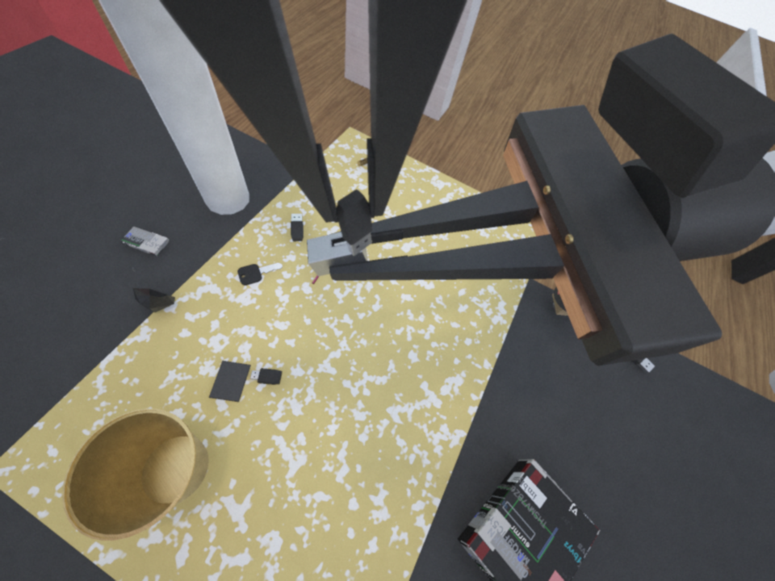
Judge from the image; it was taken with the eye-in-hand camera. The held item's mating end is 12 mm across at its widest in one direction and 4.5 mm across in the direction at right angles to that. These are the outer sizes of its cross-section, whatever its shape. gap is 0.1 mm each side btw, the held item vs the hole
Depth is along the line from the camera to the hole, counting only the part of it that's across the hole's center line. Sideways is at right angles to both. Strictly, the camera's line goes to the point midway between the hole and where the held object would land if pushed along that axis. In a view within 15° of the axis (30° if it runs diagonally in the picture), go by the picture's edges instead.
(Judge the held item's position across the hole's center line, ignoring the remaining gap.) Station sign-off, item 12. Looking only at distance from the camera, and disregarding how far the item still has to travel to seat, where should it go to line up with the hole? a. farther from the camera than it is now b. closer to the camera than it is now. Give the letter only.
a
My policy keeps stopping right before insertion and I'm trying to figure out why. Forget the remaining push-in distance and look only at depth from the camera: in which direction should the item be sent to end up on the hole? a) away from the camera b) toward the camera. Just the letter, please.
a
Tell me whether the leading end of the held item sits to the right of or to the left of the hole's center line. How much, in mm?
7.0 mm right
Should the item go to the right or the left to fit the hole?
It should go to the left.
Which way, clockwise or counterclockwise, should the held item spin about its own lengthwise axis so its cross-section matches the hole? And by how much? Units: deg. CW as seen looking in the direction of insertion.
31.4° clockwise
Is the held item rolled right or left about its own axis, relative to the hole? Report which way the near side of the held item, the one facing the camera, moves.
right
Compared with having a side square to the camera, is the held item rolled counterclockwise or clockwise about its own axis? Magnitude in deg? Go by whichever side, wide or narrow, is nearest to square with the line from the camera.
28.4° counterclockwise
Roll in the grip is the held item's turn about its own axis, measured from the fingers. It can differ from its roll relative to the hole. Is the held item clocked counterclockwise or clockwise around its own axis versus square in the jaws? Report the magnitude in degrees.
31.3° counterclockwise
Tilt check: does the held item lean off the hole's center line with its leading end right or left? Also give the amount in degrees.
7.4° left
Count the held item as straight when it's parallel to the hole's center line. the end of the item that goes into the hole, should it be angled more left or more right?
right
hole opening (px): (342, 240)
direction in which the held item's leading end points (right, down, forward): [0.03, 0.42, 0.91]
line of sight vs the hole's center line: 36.5°
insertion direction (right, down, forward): [0.17, 0.40, 0.90]
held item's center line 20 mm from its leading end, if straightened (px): (350, 224)
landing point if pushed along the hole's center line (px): (361, 249)
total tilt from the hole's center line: 7.7°
